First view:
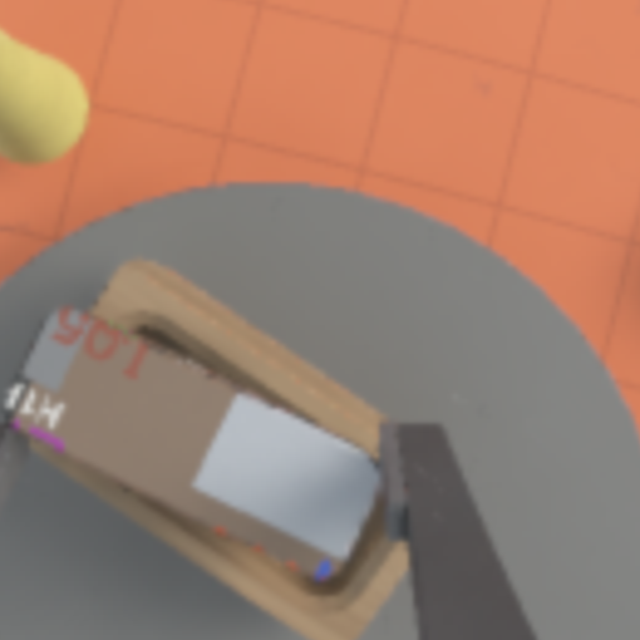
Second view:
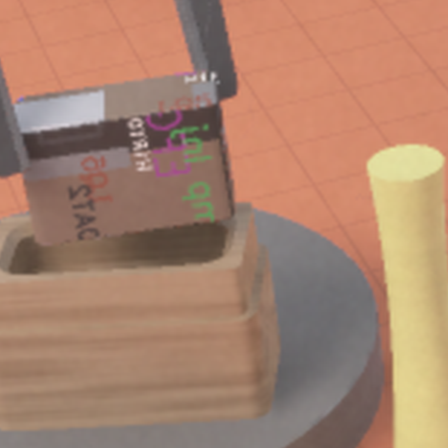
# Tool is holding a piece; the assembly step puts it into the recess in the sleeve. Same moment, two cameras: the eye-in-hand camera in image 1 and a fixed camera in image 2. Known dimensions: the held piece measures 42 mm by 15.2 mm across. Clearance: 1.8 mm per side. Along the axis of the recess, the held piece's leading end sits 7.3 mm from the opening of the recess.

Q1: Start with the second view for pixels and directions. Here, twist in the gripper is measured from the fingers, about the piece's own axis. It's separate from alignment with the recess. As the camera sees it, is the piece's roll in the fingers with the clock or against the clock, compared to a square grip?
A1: with the clock
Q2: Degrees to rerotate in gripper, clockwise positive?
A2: -26°
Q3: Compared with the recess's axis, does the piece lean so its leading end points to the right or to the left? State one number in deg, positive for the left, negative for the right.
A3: -1
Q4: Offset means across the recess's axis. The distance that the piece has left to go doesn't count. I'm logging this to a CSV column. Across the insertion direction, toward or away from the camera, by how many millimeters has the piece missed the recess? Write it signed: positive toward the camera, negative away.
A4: 3.3
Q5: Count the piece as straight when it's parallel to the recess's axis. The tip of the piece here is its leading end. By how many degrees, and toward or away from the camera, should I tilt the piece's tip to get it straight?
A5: 3 degrees, toward the camera.
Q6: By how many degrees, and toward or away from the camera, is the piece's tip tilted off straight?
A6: 3 degrees, away from the camera.
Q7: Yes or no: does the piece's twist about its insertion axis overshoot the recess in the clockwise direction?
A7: No
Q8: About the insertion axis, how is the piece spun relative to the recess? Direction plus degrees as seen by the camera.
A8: CCW 8°
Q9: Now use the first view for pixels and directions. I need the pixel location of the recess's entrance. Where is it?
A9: [232, 464]
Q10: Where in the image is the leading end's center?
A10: [204, 432]
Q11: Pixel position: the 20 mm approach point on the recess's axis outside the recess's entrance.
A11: [221, 480]
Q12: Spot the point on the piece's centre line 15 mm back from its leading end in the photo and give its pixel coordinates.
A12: [198, 438]
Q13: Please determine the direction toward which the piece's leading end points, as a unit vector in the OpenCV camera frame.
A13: [-0.03, -0.05, 1.00]
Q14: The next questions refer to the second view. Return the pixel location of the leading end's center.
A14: [135, 215]
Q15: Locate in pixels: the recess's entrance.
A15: [117, 241]
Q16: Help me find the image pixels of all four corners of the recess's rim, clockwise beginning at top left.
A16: [18, 226], [229, 213], [219, 258], [2, 271]
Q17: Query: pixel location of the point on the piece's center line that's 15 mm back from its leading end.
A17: [124, 152]
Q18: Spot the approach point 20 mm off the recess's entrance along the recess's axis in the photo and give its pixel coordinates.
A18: [103, 157]
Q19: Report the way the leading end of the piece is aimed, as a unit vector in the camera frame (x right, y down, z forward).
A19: [0.13, 0.87, 0.47]
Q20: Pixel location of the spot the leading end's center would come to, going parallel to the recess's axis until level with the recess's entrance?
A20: [140, 245]
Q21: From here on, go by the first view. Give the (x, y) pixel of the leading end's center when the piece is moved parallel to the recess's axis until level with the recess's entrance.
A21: [208, 428]
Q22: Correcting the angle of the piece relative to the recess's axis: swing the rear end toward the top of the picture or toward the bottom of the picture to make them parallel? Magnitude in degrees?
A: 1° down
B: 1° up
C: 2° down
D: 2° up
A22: C
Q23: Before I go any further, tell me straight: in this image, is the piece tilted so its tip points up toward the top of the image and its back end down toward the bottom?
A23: No
